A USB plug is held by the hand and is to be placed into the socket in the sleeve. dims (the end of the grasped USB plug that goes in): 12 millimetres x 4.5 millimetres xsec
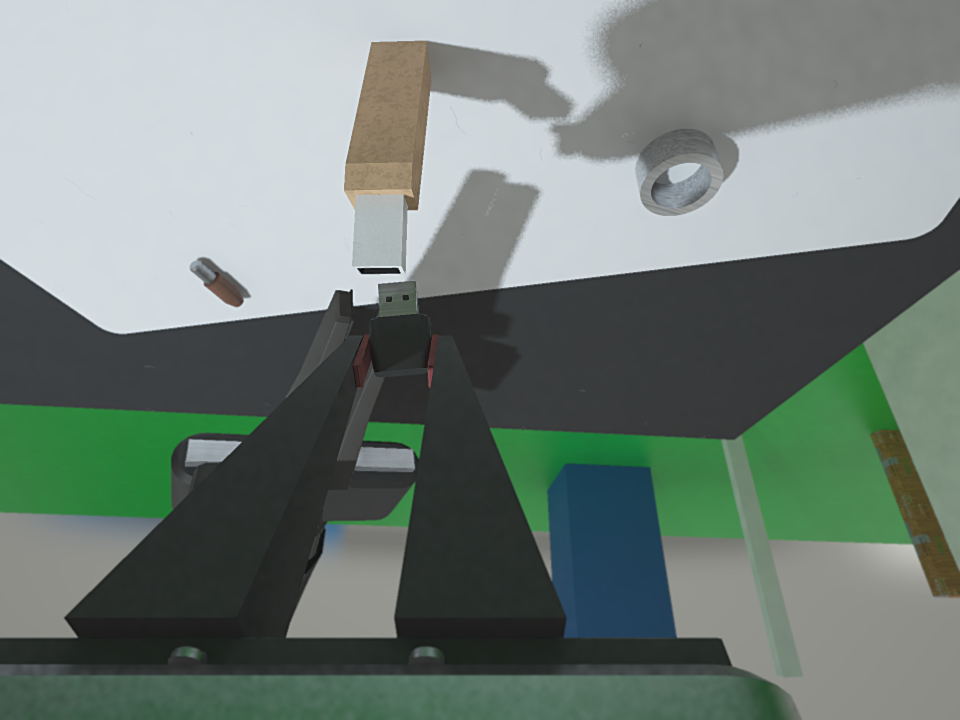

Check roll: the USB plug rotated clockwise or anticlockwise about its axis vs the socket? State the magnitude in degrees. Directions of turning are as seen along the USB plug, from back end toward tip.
2° clockwise
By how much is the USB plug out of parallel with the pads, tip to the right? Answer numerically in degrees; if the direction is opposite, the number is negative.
-5
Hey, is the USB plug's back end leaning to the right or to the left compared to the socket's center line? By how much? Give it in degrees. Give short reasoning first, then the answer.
Tip at [397, 284]
20 mm back along its center line: [401, 343]
If it were straight, that would be at [395, 344]
The difference has a component of 5.6 px to the right
At about 3.23 px/mm, that's 5.6 / 3.23 = 1.7 mm
Its back end leans asin(1.7 / 20) = 5° that way, so its tip points to the left
=> 5° right
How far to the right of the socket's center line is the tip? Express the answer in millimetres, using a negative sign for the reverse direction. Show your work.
Tip at [397, 284], socket at [379, 270]
Gap along the axis ≈ 2.4 mm
Pushed straight in, it lands at [397, 277]
Its miss has a component of 18.6 px to the right
Scale that way ≈ 3.2 px/mm
Offset = 18.6 / 3.2 = 5.8 mm
=> 5.8
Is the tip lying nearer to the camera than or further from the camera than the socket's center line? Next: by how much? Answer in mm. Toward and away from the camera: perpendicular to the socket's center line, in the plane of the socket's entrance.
4.7 mm further
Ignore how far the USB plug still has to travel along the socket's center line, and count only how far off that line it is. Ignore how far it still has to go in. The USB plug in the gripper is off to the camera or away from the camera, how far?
Away from the camera, 4.7 mm.
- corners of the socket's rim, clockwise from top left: [357, 268], [397, 267], [400, 273], [361, 273]
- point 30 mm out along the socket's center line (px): [375, 365]
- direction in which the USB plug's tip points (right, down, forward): [-0.09, -0.96, 0.25]
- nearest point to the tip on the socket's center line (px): [379, 278]
